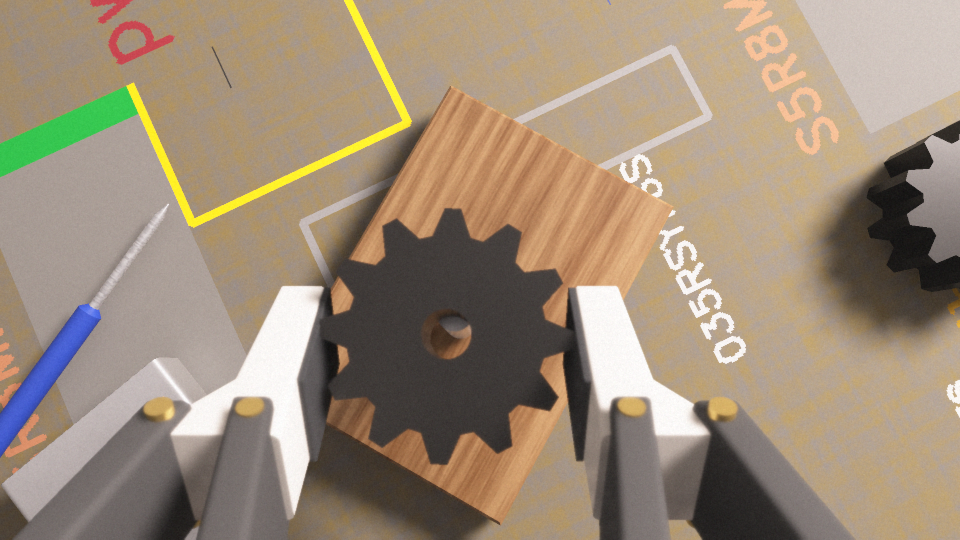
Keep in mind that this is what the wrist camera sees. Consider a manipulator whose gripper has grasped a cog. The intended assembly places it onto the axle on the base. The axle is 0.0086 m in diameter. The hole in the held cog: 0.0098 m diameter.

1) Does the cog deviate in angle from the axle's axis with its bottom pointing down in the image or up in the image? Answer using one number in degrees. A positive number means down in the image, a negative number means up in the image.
0

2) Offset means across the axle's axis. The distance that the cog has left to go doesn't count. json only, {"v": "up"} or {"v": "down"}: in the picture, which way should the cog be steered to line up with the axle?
{"v": "up"}
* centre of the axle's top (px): (454, 312)
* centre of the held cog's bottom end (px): (452, 338)
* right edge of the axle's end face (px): (473, 312)
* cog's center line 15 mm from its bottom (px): (448, 335)
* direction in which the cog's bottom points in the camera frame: [0.01, 0.12, 0.99]
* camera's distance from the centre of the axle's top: 18.0 cm
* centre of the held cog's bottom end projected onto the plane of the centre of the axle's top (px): (452, 338)
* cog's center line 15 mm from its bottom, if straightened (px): (449, 335)
